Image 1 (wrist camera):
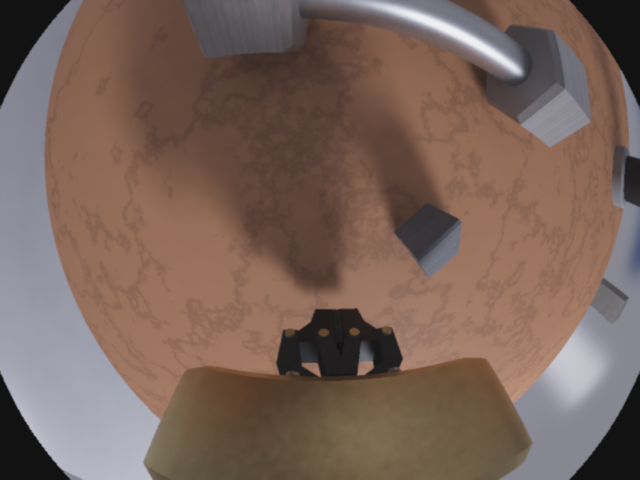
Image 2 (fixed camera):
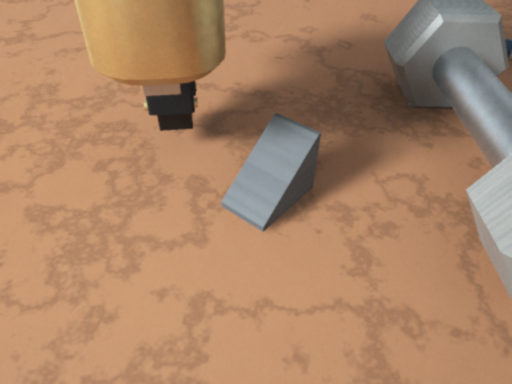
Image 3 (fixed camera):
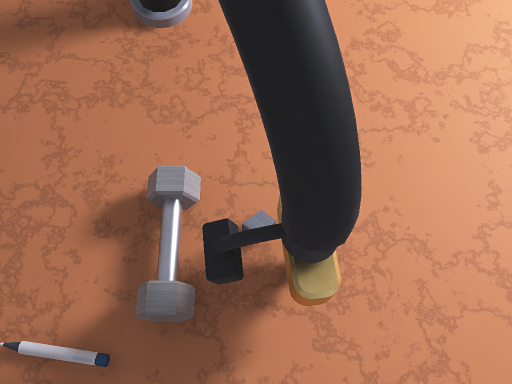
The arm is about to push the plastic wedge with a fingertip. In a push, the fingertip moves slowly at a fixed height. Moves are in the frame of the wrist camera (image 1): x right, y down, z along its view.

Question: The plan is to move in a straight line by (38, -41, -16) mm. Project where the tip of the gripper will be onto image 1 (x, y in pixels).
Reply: (416, 245)

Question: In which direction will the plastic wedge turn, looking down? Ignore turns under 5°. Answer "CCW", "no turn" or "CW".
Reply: CW

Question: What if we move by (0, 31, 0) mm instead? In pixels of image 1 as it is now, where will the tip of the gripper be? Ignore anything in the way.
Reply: (334, 366)

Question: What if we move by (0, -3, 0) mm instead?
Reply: (336, 314)

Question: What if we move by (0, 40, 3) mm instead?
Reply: (334, 374)

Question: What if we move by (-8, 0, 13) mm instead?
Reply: (321, 312)

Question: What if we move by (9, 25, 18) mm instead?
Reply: (347, 343)
